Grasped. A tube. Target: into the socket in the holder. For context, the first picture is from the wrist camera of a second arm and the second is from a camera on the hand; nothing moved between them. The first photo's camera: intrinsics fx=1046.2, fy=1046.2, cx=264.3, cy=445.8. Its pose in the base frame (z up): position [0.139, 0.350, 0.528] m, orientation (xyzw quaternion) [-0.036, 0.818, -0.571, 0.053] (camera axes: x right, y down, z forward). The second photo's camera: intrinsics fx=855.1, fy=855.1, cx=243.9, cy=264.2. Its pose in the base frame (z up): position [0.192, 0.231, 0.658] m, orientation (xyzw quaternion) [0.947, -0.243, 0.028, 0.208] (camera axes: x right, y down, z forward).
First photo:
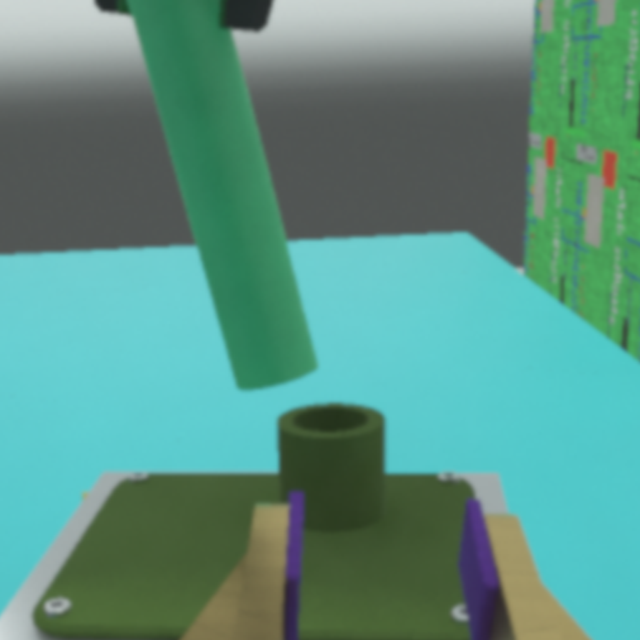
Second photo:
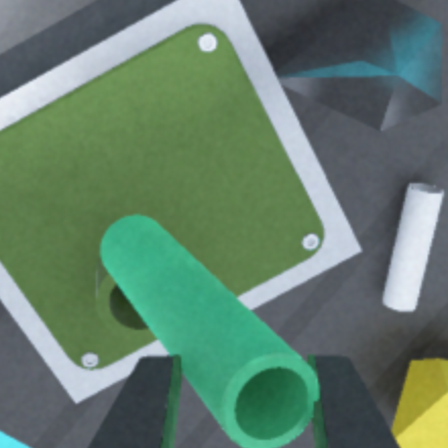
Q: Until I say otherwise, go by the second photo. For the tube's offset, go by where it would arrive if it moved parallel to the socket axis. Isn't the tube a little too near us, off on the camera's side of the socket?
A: Yes
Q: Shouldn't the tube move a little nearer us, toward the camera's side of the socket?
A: No
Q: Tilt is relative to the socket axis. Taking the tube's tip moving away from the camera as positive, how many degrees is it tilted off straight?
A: 3°
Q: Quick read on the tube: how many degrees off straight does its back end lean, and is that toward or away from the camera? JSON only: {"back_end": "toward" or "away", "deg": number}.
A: {"back_end": "toward", "deg": 3}
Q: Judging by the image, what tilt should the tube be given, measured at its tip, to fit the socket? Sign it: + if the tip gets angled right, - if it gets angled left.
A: 13°
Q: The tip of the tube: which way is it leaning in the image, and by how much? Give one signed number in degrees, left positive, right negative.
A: 13°
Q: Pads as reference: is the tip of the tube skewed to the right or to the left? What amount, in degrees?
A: left, 21 degrees
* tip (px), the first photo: [277, 376]
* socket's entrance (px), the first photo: [330, 419]
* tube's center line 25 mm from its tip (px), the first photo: [241, 243]
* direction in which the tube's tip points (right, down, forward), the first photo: [0.26, 0.93, 0.27]
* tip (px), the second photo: [134, 248]
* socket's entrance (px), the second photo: [140, 301]
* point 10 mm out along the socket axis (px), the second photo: [142, 318]
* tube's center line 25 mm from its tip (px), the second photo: [165, 283]
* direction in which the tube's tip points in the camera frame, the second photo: [-0.36, -0.30, 0.88]
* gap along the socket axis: 15 mm
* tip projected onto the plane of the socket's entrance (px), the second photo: [132, 226]
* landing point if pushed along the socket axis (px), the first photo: [280, 451]
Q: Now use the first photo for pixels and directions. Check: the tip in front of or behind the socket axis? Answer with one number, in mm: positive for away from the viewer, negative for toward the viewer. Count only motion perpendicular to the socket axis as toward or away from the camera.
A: -18
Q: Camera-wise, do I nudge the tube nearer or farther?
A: farther
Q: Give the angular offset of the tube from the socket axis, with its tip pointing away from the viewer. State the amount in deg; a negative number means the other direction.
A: -4
